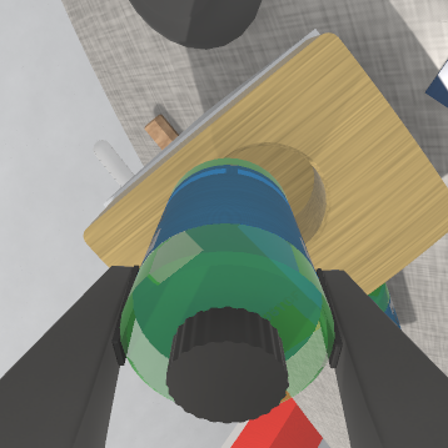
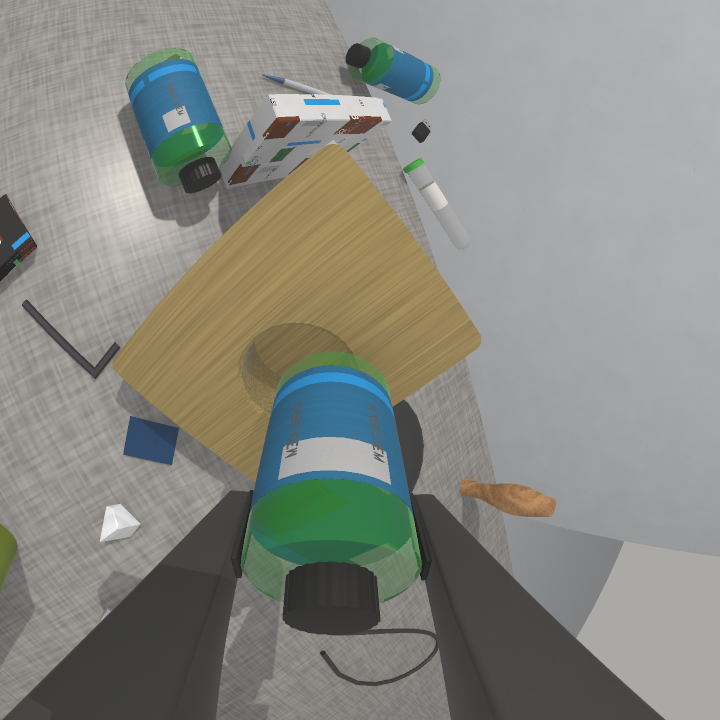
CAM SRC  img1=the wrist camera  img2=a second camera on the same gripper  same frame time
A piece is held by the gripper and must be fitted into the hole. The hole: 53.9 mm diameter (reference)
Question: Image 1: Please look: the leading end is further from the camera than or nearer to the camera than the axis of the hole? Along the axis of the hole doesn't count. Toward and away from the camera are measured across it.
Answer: nearer
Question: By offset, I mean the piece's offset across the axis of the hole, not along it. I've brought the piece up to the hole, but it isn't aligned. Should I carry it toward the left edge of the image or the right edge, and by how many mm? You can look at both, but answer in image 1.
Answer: The right edge, 16 mm
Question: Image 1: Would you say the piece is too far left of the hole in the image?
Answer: Yes
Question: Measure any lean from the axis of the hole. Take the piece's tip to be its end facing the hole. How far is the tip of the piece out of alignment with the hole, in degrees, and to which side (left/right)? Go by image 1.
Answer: 2.6 degrees, left
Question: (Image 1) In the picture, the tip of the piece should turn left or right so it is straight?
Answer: right
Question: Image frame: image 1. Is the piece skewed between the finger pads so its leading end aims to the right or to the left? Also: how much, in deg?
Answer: 0.0 degrees
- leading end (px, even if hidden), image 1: (228, 215)
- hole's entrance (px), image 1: (266, 206)
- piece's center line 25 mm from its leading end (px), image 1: (227, 241)
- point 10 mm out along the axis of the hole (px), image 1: (267, 214)
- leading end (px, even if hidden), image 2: (333, 398)
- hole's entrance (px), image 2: (297, 379)
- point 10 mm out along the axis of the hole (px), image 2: (296, 391)
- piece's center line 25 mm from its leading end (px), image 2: (332, 437)
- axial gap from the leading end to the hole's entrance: 14 mm
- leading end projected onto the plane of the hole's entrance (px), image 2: (332, 380)
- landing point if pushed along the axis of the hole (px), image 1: (229, 203)
